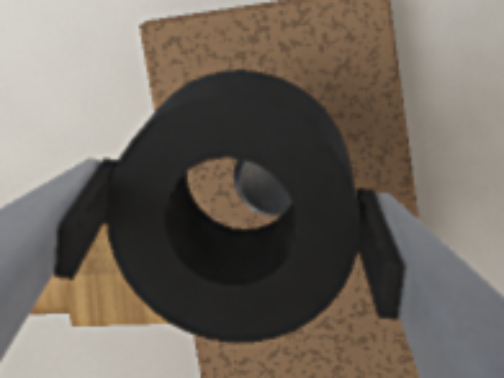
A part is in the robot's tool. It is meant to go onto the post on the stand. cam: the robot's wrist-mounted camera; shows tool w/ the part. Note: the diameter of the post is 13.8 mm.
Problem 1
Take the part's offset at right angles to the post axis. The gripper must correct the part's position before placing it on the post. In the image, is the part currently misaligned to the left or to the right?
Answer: To the left

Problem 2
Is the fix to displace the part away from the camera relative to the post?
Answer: Yes

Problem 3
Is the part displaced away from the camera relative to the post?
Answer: No

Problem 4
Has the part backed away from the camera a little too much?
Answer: No

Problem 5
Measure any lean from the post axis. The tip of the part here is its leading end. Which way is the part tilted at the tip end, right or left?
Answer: Right

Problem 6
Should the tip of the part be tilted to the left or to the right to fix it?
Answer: The tip should be tilted to the left.

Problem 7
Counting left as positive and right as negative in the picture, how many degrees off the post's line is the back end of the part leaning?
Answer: 3.8°
